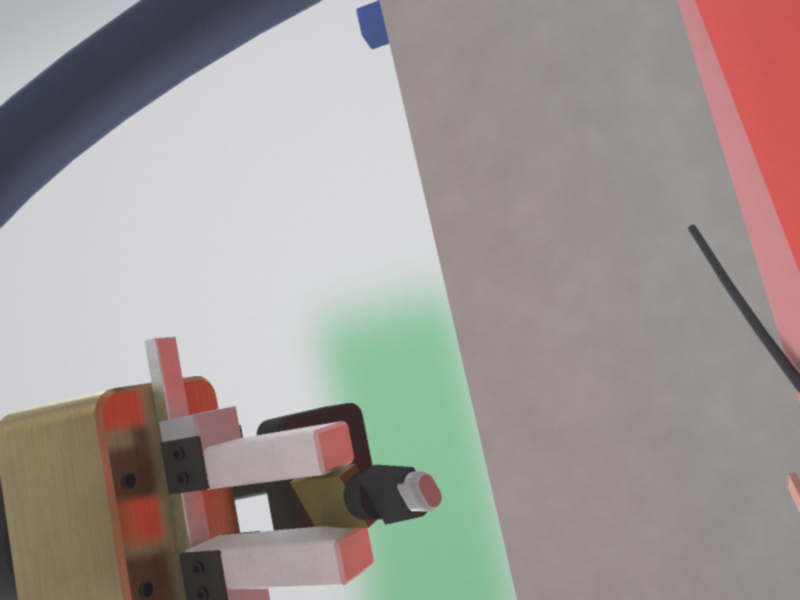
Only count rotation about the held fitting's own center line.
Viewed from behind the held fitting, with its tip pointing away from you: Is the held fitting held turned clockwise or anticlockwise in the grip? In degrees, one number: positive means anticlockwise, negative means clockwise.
-19

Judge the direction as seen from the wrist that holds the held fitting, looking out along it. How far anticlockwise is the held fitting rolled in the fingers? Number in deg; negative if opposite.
-19

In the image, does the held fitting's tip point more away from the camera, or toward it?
Toward
